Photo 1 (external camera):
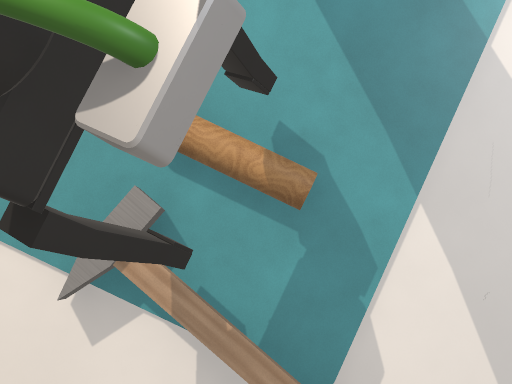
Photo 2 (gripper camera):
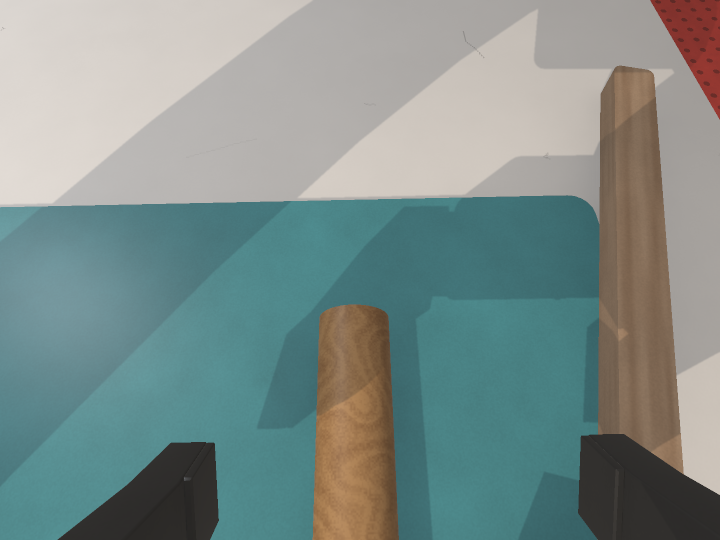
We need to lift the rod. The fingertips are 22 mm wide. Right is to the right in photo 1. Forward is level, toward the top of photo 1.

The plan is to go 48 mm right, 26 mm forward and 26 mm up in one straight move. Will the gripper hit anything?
No
